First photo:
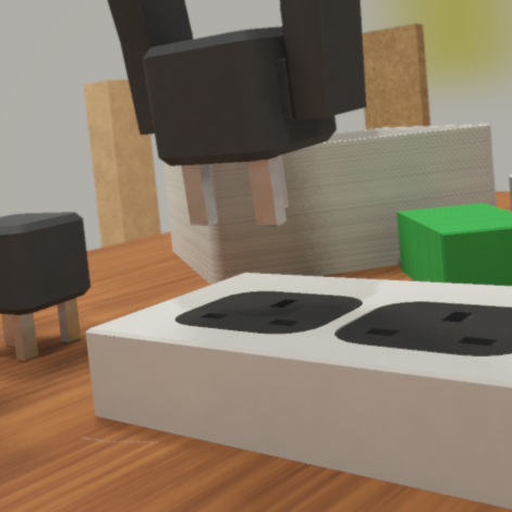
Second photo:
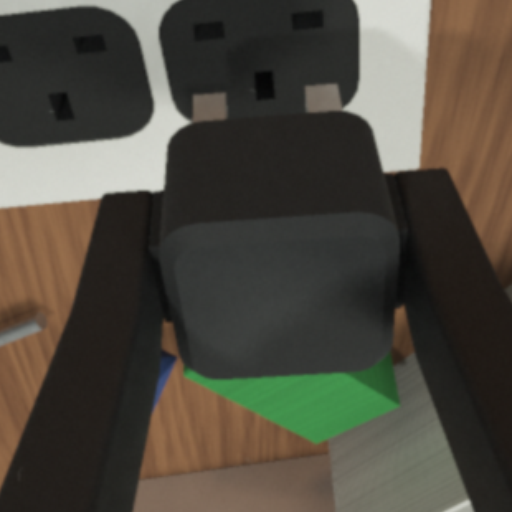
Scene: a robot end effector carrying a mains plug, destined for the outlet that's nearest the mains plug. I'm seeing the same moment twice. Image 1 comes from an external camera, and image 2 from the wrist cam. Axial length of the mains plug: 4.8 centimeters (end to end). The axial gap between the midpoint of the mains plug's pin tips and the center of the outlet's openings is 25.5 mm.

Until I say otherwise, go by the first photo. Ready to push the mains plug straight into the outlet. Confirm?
Not yet. Tilt the mains plug's rear end 3 degrees to the right and 3 degrees further from the camera, pivoting on its tip. Then guide it straight in.
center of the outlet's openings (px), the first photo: [268, 310]
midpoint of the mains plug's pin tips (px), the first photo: [258, 216]
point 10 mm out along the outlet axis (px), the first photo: [264, 273]
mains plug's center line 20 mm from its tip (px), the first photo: [247, 141]
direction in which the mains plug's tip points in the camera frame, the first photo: [0.15, 0.98, 0.14]
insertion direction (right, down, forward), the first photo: [0.10, 0.99, 0.08]
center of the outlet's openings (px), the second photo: [261, 60]
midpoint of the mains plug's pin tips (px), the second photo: [268, 134]
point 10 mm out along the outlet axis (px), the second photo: [263, 87]
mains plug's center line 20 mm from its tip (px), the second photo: [273, 199]
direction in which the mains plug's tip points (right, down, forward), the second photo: [0.00, -0.64, 0.77]
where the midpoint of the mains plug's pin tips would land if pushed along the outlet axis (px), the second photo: [262, 59]
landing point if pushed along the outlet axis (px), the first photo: [267, 310]
